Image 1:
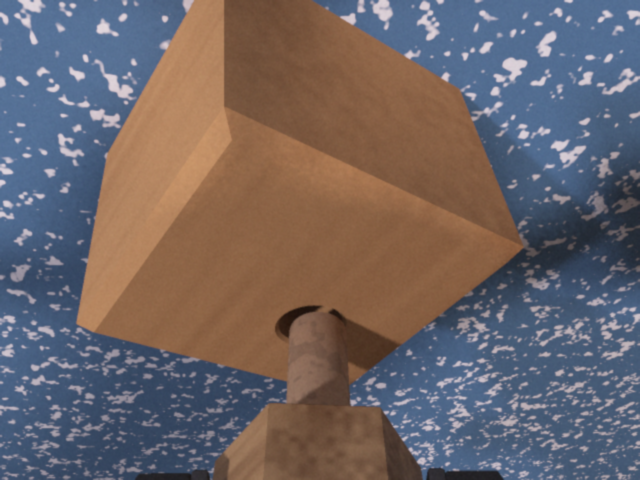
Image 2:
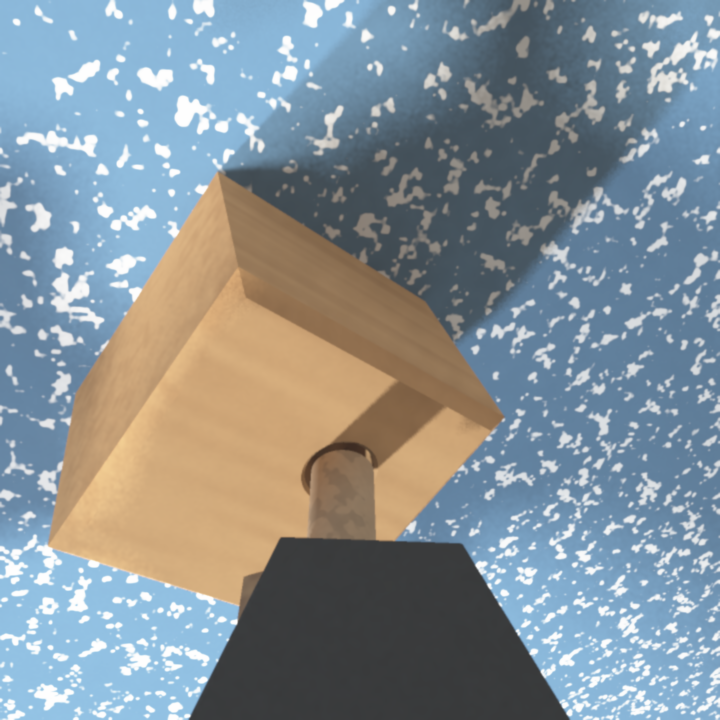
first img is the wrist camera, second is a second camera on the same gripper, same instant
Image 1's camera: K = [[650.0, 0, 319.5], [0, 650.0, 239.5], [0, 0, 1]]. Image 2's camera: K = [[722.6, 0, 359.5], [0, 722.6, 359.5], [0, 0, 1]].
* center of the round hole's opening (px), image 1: (310, 326)
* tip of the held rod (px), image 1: (317, 333)
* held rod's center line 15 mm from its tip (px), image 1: (318, 425)
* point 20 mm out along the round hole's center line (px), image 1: (326, 473)
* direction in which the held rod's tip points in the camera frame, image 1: [-0.01, -0.58, 0.81]
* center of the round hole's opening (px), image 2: (340, 473)
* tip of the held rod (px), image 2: (342, 473)
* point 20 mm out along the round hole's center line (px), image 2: (381, 601)
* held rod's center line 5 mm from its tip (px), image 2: (342, 504)
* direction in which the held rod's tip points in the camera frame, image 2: [-0.01, -0.58, 0.81]
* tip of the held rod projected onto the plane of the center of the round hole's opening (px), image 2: (340, 467)
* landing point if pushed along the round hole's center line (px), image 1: (317, 326)
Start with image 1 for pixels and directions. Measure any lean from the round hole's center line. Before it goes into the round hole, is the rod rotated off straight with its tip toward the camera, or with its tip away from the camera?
It's rotated with its tip away from the camera.
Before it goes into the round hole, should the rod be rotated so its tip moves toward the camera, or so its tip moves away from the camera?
It should be rotated so its tip moves toward the camera.
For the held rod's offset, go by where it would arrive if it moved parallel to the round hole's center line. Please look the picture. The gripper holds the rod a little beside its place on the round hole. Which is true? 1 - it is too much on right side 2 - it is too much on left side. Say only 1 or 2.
1
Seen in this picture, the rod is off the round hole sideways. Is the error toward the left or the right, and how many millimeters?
Toward the right, 0.8 mm
